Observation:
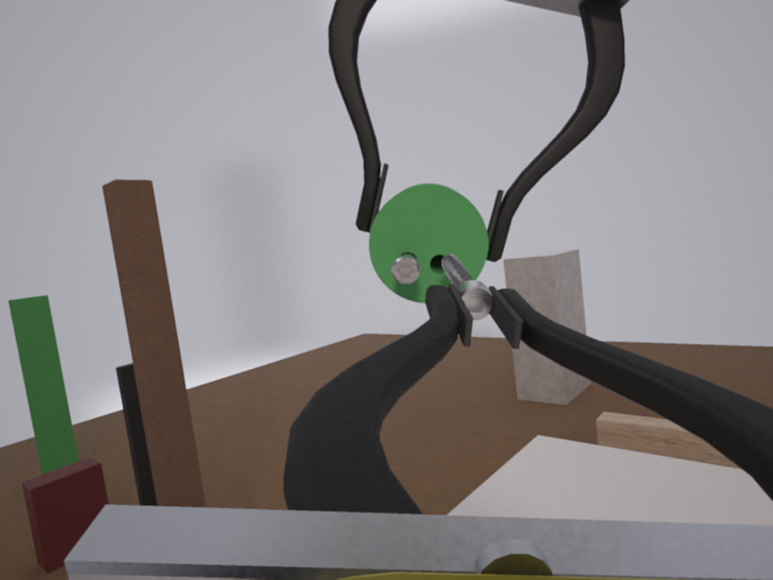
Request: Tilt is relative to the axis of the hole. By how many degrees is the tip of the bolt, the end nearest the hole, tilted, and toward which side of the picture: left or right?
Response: 6° to the left

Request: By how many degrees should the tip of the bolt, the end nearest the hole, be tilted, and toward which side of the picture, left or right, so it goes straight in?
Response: 6° to the right

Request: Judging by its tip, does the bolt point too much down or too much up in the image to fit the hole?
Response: up

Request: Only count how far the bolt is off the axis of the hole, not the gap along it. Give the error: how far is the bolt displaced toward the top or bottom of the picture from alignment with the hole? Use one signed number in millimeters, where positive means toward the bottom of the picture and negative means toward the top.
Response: -3 mm

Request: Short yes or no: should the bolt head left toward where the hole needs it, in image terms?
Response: Yes

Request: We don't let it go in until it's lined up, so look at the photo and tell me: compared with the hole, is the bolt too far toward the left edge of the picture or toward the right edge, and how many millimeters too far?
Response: Toward the right edge, 3 mm
